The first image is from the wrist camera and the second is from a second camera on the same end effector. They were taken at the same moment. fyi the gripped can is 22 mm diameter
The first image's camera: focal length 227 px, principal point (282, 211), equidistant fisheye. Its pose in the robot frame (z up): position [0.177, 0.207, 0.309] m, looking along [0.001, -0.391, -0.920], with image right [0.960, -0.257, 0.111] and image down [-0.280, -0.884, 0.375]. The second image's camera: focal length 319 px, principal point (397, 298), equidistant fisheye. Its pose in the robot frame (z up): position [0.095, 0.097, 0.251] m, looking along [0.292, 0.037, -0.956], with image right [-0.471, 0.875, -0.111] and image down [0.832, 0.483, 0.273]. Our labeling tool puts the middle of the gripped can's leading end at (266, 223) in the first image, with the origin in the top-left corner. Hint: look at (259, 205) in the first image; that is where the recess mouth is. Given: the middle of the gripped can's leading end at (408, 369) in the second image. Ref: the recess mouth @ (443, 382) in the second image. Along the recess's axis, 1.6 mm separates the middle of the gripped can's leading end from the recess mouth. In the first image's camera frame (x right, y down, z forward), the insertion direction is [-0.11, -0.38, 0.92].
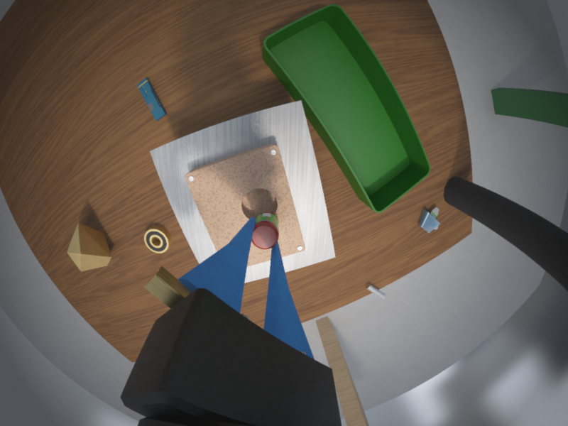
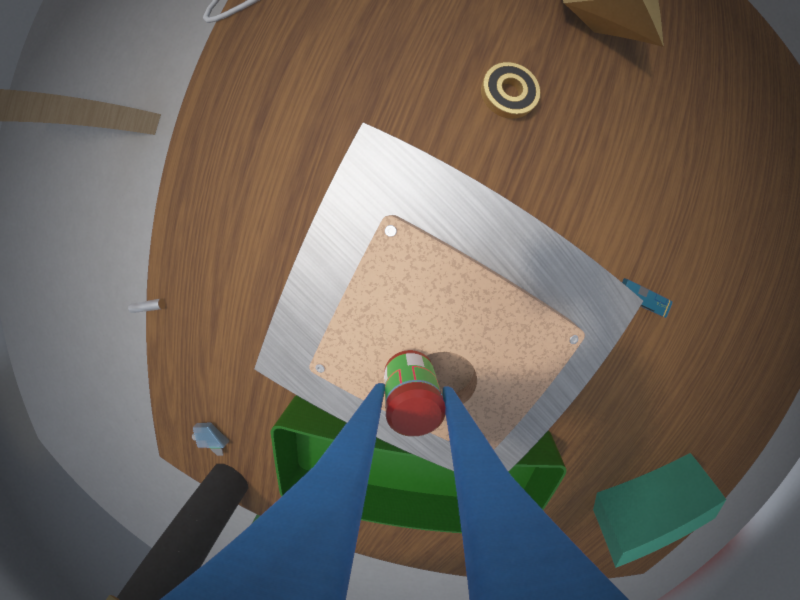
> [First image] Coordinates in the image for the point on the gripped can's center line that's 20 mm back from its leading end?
(265, 230)
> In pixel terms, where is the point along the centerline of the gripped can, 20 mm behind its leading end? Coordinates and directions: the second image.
(412, 394)
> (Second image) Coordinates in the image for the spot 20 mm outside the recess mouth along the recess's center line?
(443, 407)
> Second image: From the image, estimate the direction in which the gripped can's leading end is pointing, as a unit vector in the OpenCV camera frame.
[-0.05, -0.29, 0.96]
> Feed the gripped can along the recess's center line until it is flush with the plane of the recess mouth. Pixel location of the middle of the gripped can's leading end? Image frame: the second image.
(408, 368)
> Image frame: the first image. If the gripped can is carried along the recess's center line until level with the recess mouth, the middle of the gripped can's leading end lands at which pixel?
(266, 222)
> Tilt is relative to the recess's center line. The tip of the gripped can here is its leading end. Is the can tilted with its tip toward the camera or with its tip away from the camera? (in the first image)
It's tilted 7.7° with its tip away from the camera.
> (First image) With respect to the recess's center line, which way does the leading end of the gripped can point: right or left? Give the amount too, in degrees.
right, 5.5°
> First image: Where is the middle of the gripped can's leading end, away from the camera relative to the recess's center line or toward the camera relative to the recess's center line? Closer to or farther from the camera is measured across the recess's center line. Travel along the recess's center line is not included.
away
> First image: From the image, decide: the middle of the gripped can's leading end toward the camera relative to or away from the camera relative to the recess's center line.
away
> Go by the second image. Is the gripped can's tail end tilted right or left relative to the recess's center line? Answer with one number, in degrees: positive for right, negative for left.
9.5
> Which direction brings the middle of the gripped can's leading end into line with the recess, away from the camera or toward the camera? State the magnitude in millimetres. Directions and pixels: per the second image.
away, 7 mm
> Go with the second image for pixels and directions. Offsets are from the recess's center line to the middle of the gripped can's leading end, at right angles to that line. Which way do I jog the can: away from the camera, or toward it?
away
